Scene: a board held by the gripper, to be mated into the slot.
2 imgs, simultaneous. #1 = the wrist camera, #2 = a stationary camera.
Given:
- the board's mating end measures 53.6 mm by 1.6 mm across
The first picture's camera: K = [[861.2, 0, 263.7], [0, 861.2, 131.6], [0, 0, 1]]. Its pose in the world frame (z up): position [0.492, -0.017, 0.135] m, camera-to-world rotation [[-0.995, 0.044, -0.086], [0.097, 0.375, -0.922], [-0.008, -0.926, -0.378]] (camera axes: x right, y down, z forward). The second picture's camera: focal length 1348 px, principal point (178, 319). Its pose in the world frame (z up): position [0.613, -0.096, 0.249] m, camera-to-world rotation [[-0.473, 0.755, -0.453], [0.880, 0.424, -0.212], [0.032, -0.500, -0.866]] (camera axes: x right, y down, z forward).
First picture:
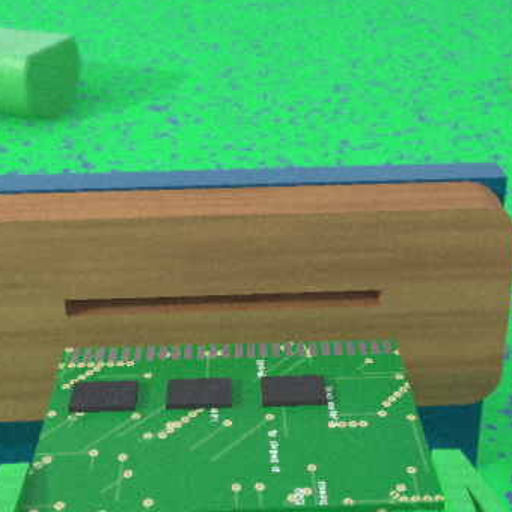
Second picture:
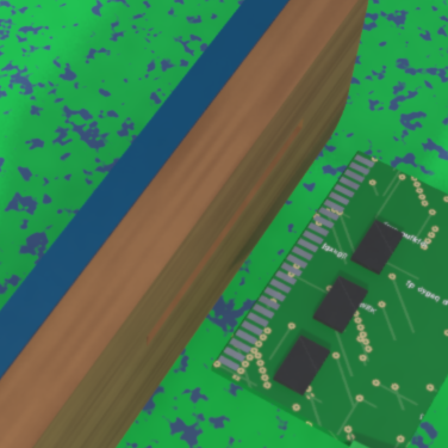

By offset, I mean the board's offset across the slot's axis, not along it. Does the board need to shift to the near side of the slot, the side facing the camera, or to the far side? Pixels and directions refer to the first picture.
near
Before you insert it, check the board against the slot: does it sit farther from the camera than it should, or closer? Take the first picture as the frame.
Farther
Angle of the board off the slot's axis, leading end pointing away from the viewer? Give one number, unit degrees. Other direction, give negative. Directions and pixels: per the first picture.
0
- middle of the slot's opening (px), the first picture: (224, 303)
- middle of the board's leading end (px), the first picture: (230, 347)
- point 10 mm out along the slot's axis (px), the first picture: (225, 337)
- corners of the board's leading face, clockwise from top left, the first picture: (68, 347), (390, 338), (389, 346), (69, 355)
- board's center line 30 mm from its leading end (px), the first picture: (233, 486)
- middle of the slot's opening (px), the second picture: (228, 226)
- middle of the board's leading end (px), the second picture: (287, 255)
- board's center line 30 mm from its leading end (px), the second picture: (440, 334)
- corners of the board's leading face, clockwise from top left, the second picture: (356, 152), (354, 157), (212, 367), (213, 362)
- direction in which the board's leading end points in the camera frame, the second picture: [-0.86, -0.46, 0.23]
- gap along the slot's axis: 12 mm
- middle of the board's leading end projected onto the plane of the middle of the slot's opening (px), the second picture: (230, 225)
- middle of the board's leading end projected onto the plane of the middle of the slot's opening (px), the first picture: (230, 306)
